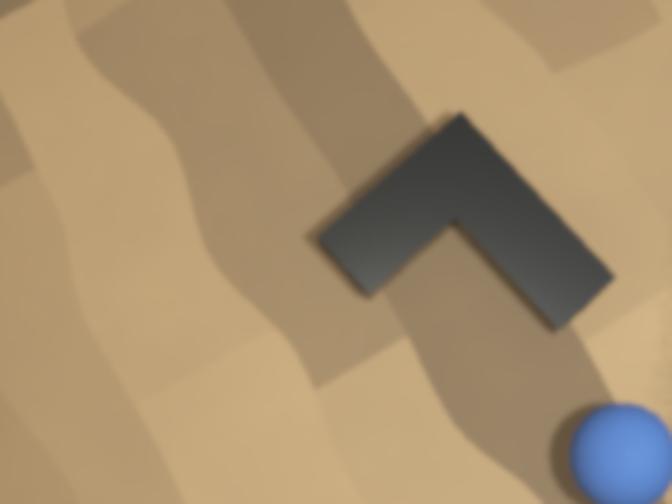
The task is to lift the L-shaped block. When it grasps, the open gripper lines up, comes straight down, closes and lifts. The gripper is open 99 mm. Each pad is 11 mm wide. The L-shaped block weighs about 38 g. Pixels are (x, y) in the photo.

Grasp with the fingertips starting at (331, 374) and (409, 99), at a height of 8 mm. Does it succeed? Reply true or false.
false
